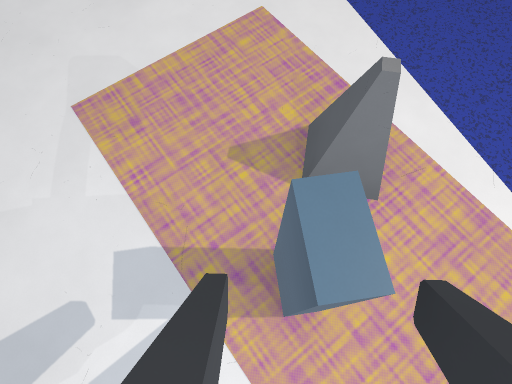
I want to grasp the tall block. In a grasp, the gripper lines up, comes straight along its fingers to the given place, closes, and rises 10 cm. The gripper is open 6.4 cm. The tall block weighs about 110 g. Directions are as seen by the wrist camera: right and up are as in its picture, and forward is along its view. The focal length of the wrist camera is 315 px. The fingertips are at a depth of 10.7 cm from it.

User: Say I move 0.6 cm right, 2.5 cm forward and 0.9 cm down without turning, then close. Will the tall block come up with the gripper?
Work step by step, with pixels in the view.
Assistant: Open fingertips: (246, 295) and (399, 300)
Their height above the table: 8.0 cm
Way in: clear.
The fingers overlap it by 1.8 cm from their tips.
Width at the pads: 2.4 cm
Once gripped, the pads press on it about 5° from head-on.
Weight: about 110 g
Center of mass: (309, 266)
The pads can hold that.
Answer: Yes

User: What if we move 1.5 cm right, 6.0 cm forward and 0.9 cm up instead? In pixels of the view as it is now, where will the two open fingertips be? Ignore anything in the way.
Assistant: (265, 239) and (386, 243)

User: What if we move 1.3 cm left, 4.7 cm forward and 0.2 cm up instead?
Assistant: (210, 259) and (341, 263)

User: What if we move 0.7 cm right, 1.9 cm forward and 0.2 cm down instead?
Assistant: (249, 284) and (410, 289)

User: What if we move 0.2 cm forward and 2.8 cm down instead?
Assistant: (228, 372) and (413, 378)
